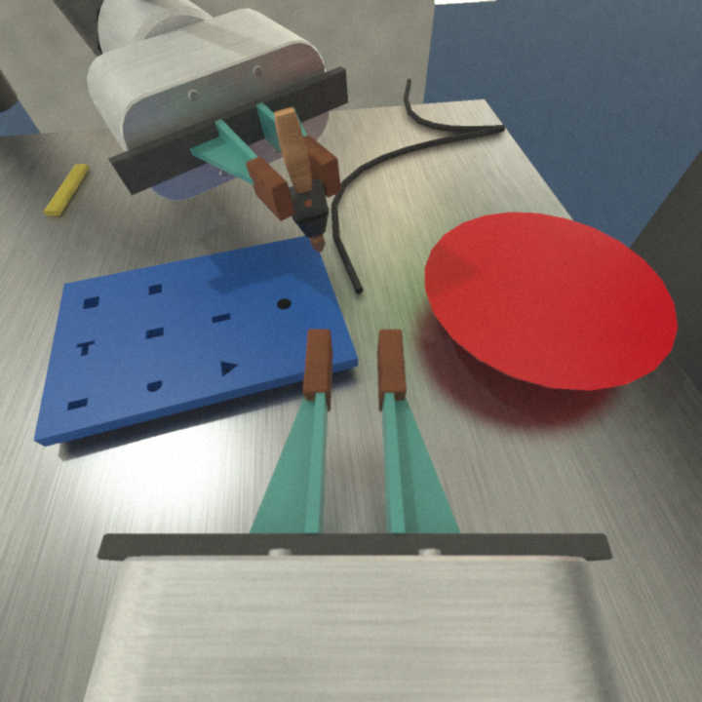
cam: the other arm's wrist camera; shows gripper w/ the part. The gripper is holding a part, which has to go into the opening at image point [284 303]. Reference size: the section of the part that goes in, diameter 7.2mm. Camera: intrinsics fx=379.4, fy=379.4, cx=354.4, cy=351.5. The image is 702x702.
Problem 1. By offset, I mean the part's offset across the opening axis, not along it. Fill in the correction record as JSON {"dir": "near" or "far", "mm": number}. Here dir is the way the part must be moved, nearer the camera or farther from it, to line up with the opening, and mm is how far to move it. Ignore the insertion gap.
{"dir": "near", "mm": 12.9}

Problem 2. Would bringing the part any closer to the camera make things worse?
No

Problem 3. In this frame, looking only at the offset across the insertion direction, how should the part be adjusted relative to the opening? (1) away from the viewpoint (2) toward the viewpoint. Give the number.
2

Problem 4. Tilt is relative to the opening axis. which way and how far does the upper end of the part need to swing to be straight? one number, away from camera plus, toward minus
+3°

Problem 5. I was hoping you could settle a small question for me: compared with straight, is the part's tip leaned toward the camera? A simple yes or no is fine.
No

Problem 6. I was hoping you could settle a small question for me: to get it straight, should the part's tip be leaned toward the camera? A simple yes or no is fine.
Yes

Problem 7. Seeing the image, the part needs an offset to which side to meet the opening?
The left

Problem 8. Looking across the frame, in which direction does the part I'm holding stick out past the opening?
To the right.

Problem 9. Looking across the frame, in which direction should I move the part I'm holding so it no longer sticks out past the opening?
To the left.

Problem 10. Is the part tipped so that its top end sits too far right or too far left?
left

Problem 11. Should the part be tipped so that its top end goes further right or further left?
right
